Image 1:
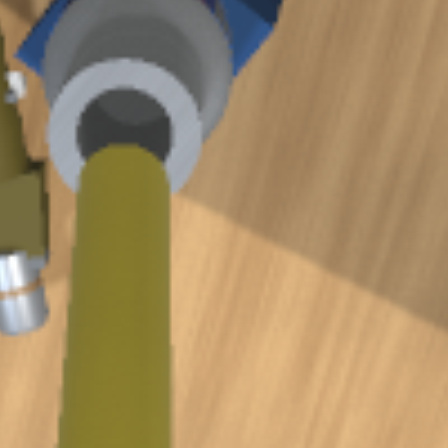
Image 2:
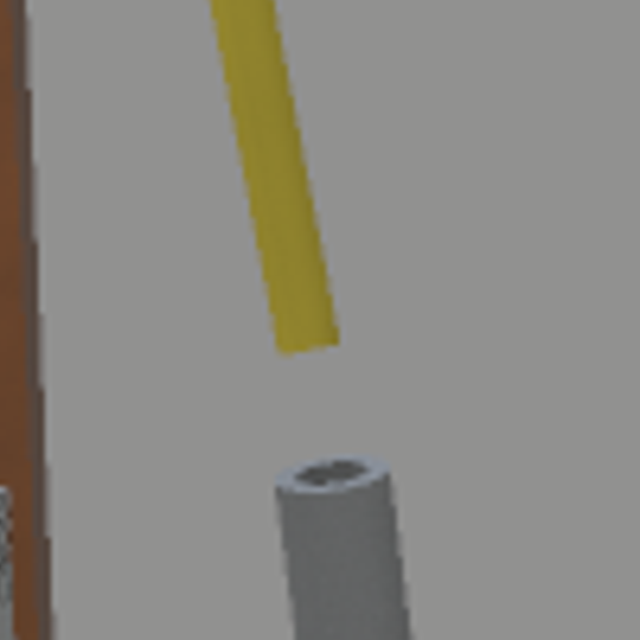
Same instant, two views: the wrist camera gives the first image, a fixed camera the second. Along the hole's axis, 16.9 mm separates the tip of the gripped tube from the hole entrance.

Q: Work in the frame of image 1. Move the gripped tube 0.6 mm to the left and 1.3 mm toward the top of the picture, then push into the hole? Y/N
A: No. Swing the gripped tube's back end 13 degrees toward the top of the picture, pivoting on its tip. Then make that move, and slide it straight in.
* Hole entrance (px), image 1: x=124, y=135
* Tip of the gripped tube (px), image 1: x=123, y=185
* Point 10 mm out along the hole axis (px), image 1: x=120, y=156
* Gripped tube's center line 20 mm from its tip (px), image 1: x=120, y=291
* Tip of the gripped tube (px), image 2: x=309, y=349
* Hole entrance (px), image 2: x=331, y=473
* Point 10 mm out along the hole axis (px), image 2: x=322, y=401
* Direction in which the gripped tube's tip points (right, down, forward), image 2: [0.19, 0.98, -0.02]
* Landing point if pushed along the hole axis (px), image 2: x=325, y=471
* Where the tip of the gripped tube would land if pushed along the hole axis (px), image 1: x=130, y=147
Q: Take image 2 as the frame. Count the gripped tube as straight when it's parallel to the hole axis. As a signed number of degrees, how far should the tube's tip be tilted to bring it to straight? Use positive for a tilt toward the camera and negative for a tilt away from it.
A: -13°
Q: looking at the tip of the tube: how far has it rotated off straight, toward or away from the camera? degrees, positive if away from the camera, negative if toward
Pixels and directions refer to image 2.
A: -13°
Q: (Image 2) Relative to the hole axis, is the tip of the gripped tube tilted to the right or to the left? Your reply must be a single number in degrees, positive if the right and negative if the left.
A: 4
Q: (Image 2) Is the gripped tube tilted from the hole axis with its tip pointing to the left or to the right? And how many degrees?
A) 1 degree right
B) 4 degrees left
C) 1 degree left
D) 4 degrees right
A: D
